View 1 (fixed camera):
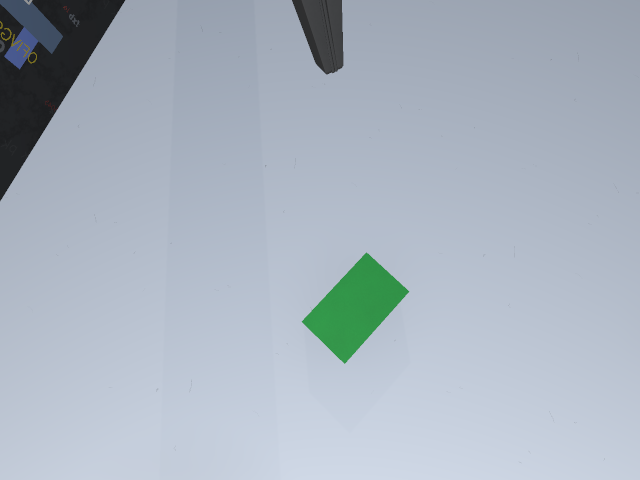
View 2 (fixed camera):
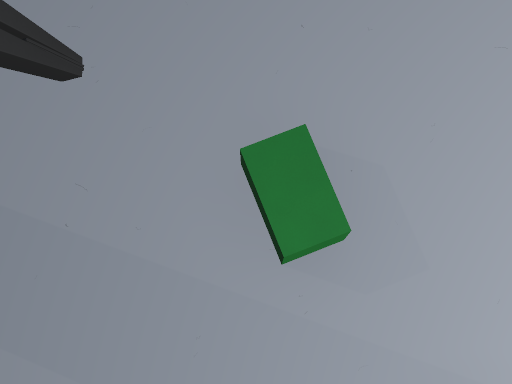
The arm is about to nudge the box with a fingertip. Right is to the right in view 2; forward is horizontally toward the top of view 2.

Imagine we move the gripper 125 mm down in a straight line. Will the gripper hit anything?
No
